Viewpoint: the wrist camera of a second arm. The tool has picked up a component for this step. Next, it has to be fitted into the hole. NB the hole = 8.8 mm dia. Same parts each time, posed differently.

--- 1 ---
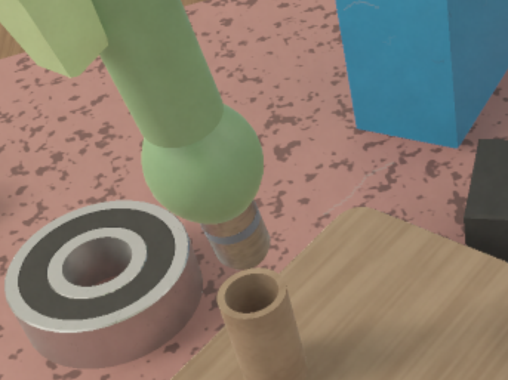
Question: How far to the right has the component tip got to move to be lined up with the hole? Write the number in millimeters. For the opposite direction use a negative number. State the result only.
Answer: -1
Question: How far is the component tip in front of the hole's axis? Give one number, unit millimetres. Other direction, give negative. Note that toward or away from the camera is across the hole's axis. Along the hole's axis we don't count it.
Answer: 1
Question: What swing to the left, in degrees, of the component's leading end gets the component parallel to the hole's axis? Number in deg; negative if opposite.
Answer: 5
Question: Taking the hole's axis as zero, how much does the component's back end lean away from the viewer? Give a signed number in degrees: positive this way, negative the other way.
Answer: -9
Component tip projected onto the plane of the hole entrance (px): [259, 296]

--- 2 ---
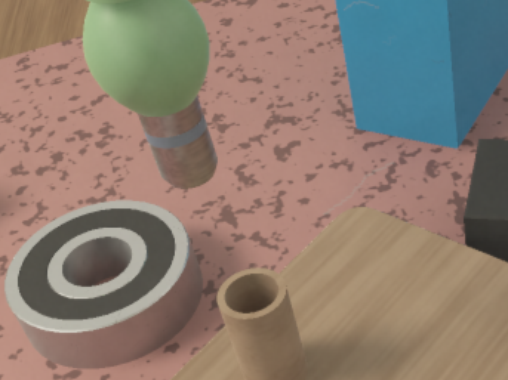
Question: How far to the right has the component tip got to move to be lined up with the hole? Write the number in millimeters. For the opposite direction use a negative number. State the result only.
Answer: 3
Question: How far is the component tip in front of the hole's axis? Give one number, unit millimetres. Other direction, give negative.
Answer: -4
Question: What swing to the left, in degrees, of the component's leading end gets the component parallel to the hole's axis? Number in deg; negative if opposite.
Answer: 1
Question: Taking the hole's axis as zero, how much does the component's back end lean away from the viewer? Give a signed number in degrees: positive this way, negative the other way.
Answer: 3
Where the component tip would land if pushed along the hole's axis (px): [227, 281]

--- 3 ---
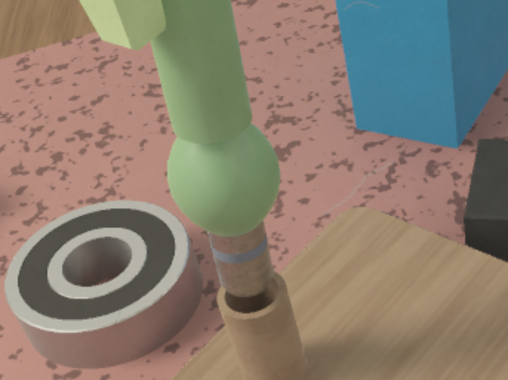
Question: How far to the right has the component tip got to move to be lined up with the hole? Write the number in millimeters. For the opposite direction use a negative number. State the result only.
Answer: 0
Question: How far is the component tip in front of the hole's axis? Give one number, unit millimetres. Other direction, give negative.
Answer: 0
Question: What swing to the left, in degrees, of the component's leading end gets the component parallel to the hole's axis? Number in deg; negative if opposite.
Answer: -4
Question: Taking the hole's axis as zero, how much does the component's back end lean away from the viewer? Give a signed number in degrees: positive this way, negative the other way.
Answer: 3
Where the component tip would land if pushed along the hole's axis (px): [251, 293]

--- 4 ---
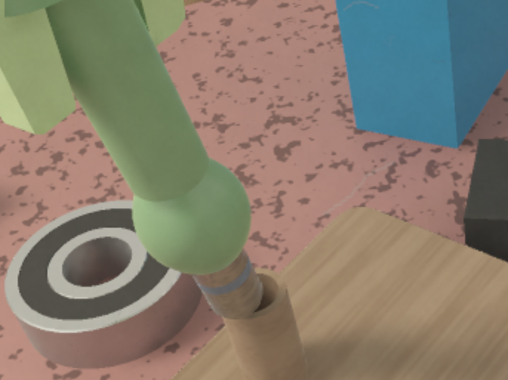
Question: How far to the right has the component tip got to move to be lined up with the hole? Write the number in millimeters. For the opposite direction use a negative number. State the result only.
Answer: 2
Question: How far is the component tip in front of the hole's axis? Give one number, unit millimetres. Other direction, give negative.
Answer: 4
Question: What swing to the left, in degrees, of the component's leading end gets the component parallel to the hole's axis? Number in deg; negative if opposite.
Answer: 7
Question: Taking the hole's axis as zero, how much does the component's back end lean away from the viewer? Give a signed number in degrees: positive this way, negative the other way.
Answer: -5
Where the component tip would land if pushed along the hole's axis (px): [243, 312]

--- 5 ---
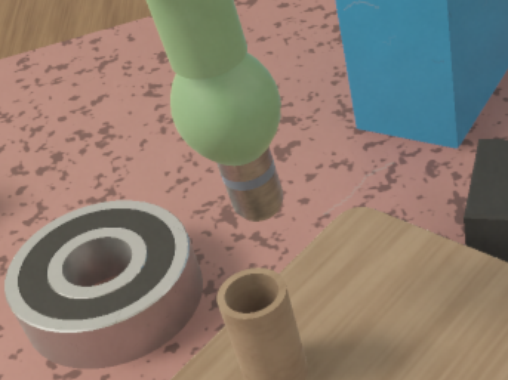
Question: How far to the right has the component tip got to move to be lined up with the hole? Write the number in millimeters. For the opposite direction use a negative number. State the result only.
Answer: -5
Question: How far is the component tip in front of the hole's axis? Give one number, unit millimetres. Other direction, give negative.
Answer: -11
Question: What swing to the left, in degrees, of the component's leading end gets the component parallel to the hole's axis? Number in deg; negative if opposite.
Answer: 3
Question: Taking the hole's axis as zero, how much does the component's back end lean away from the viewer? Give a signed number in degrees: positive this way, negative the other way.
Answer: -2
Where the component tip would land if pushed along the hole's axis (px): [269, 238]

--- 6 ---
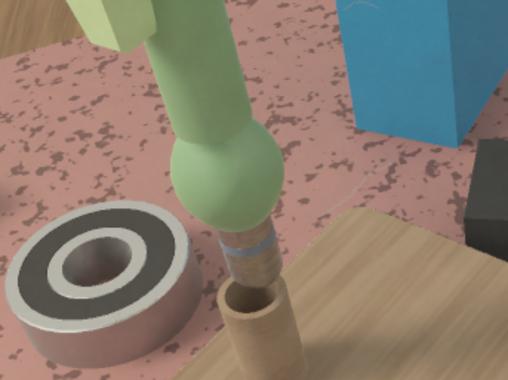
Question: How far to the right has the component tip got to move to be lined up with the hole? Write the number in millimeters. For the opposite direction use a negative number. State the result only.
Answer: -2
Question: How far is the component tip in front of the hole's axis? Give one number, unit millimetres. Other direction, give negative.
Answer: 0
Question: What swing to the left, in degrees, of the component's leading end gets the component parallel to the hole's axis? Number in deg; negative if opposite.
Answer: 0
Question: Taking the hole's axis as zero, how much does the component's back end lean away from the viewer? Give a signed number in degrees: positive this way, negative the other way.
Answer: 0
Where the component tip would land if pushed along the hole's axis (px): [262, 288]

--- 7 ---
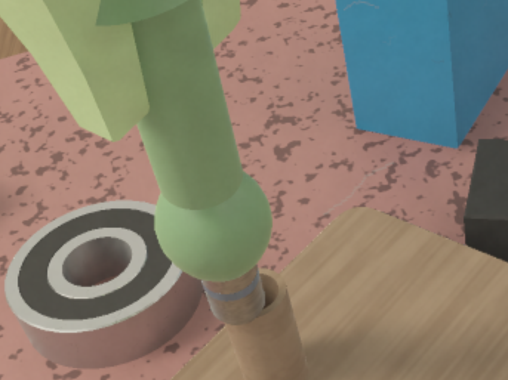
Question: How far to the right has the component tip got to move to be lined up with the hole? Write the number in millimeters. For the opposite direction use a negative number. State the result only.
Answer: 2
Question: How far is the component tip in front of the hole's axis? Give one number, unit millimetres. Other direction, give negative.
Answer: 4
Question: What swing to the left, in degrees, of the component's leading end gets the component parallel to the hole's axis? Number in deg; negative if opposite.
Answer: -1
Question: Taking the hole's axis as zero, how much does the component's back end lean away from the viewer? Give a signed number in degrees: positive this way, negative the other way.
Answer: -9
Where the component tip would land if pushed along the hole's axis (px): [241, 313]

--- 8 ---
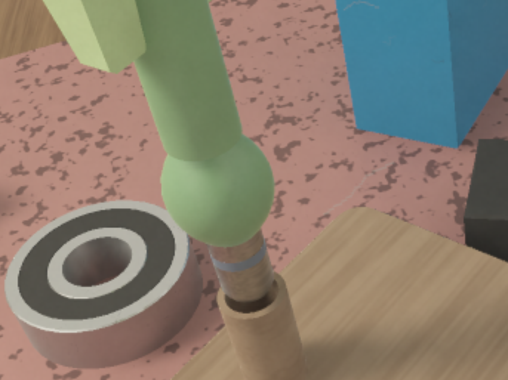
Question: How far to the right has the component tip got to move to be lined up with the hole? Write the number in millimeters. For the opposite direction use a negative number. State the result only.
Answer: 0
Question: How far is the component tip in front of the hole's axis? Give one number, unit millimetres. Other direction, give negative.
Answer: 0
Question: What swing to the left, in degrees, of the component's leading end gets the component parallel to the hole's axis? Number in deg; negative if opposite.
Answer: 0
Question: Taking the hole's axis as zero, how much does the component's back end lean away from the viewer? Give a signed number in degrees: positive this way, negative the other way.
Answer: 0
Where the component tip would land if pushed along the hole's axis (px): [251, 292]
